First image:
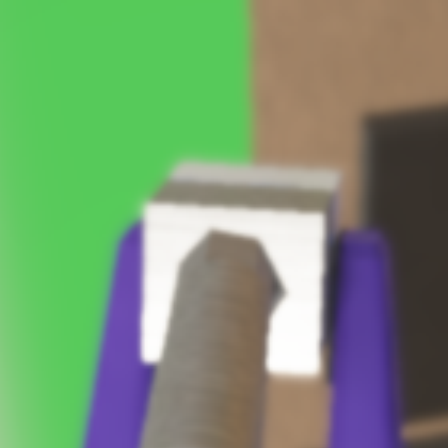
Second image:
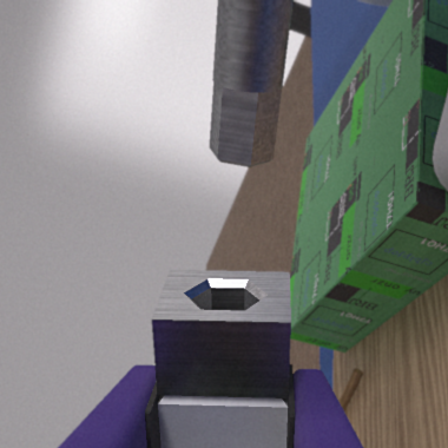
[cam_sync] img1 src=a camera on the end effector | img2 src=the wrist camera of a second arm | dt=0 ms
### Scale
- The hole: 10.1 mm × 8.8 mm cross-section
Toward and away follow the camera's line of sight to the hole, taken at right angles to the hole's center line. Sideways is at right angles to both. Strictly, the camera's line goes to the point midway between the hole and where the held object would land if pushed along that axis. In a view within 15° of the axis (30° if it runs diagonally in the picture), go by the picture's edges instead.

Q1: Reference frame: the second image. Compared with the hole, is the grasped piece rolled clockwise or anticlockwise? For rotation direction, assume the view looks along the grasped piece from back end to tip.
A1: clockwise
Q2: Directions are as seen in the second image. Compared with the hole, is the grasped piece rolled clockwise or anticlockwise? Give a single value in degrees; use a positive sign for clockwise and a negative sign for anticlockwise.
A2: 11
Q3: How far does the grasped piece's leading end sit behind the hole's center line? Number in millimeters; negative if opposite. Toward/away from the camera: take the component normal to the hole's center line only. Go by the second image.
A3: 7
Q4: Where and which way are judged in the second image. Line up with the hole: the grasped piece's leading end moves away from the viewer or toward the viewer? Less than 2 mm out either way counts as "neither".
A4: toward
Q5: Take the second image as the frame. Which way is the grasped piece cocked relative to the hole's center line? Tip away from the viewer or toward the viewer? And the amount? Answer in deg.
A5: 5° away
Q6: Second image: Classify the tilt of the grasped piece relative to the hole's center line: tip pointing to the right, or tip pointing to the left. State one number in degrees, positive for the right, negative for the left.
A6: -5
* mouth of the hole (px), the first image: [231, 289]
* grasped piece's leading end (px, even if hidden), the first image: [226, 270]
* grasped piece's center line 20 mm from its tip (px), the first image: [215, 350]
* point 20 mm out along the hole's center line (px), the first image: [202, 343]
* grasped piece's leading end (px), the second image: [240, 157]
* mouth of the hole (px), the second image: [225, 293]
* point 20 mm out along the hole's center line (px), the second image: [223, 154]
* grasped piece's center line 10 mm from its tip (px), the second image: [247, 83]
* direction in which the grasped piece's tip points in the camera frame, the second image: [-0.10, 0.82, 0.57]
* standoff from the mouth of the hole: 18 mm
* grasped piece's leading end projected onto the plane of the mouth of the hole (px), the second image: [240, 275]
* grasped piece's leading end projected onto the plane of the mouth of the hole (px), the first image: [251, 226]
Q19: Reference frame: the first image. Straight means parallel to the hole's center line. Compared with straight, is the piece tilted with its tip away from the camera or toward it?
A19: It's tilted with its tip toward the camera.
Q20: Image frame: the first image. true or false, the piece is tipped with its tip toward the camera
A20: true
